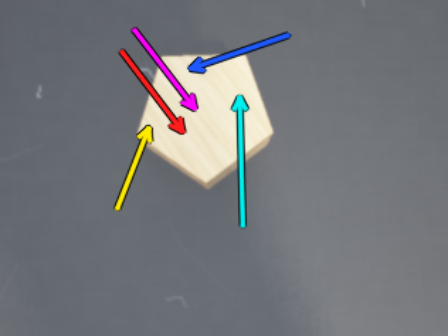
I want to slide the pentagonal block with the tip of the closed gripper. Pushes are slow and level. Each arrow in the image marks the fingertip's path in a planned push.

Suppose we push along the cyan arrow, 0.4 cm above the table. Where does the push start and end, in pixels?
From (242, 225) to (239, 97)

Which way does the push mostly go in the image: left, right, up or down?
up

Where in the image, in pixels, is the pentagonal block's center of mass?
(205, 120)

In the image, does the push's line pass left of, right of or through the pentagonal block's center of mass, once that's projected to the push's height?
Right of it

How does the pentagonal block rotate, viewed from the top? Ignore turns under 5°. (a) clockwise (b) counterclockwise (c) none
b
